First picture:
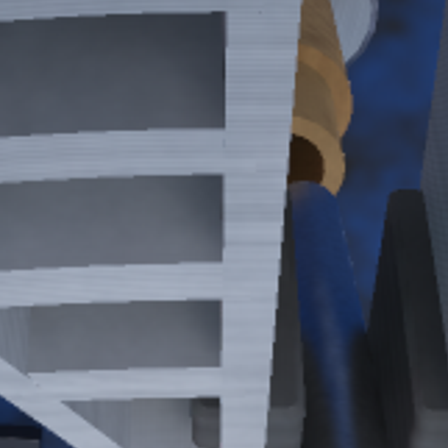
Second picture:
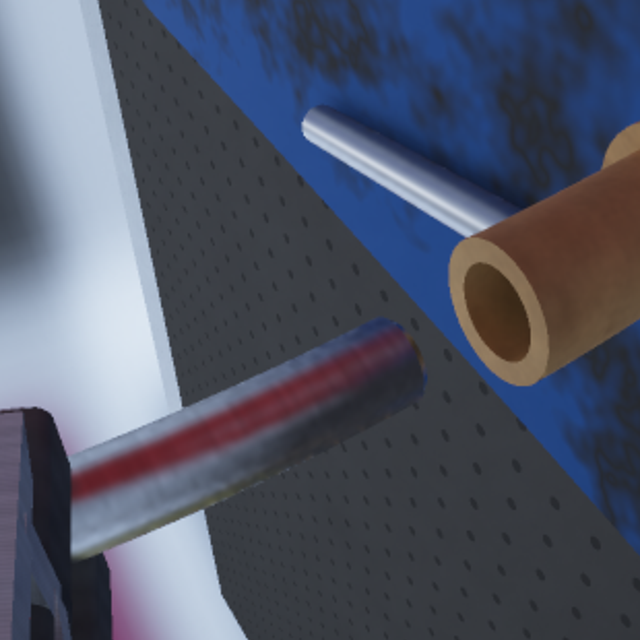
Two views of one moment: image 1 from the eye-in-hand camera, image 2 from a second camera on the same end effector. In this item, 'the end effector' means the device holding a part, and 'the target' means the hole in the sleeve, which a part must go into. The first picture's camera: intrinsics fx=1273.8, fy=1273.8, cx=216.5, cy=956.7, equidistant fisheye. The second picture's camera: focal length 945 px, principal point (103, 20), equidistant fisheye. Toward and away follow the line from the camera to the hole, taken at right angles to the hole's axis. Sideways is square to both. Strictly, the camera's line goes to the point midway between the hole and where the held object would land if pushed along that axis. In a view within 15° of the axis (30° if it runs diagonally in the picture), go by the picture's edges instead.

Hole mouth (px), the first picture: (284, 168)
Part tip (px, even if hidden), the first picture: (302, 209)
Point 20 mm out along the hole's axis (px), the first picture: (291, 260)
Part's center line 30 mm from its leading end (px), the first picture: (329, 372)
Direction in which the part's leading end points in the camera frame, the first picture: [-0.01, -0.85, 0.53]
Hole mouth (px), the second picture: (496, 313)
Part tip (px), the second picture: (404, 355)
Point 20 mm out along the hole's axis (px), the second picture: (238, 435)
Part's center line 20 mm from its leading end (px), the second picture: (137, 482)
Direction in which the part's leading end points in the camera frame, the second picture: [0.92, -0.31, 0.24]
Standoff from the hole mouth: 7 mm
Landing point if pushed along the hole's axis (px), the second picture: (482, 316)
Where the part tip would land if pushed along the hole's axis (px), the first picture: (300, 181)

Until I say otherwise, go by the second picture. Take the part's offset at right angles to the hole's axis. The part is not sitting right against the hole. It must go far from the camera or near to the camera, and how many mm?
Near to the camera, by 2 mm.

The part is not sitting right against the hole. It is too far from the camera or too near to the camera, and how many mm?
Too far from the camera, by 2 mm.

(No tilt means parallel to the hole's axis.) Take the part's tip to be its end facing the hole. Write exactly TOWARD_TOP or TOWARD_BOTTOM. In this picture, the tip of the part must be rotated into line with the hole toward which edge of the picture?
TOWARD_BOTTOM

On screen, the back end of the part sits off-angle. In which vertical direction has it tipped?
Down
